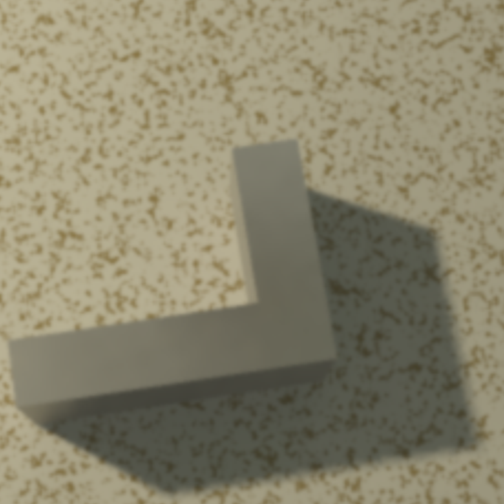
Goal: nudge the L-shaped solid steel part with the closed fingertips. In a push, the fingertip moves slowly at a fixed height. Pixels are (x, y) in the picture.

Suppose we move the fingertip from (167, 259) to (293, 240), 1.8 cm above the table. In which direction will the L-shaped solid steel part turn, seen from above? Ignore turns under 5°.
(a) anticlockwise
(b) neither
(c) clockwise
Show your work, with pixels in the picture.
In the picture, it goes mostly right.
The center of mass is at (208, 318).
The push's line passes above the center of mass.
Pushing right, above the center of mass, turns it clockwise.
Answer: c
